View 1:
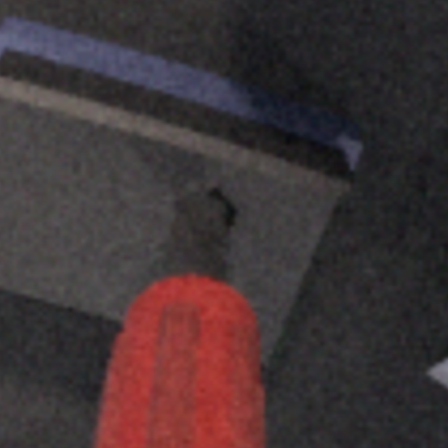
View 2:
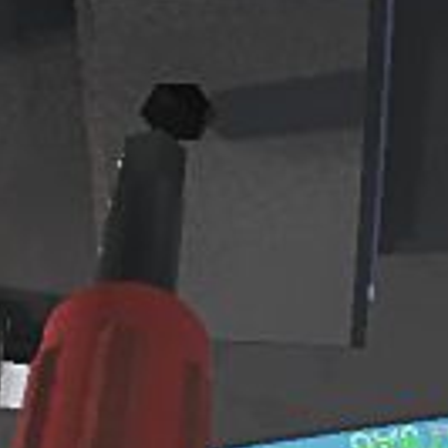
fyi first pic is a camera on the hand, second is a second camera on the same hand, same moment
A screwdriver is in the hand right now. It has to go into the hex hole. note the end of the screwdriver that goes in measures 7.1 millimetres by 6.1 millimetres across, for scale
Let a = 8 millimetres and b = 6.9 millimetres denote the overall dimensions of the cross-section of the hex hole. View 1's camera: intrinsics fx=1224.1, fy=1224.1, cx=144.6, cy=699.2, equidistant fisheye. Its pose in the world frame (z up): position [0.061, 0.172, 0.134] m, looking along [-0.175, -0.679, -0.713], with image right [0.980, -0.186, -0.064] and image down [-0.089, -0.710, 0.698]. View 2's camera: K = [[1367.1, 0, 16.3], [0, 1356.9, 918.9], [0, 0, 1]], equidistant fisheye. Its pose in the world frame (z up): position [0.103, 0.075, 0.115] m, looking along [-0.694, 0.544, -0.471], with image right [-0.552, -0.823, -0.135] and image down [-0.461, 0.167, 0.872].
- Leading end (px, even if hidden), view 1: (199, 214)
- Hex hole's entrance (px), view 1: (208, 214)
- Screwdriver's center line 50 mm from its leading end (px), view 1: (184, 421)
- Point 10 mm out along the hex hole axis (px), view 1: (206, 244)
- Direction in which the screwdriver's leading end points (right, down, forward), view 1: [0.06, -0.70, 0.71]
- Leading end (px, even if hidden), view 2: (153, 155)
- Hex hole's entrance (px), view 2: (178, 112)
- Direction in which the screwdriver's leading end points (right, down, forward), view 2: [0.14, -0.87, 0.47]
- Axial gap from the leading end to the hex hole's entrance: 7 mm
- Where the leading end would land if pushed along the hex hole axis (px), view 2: (157, 126)
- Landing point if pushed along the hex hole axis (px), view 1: (201, 196)

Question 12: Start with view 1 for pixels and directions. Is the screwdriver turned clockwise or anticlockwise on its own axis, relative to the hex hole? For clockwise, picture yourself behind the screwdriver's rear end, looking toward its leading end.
Anticlockwise

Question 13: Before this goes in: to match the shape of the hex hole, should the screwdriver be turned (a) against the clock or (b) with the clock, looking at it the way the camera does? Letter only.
b

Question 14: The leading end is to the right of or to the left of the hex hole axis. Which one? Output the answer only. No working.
Left

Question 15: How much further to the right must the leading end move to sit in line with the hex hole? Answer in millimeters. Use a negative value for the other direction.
1

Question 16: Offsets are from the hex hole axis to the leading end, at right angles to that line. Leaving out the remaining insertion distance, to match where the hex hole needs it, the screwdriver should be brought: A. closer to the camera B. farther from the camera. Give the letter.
B

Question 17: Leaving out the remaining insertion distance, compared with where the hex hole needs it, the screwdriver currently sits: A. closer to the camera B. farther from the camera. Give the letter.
A
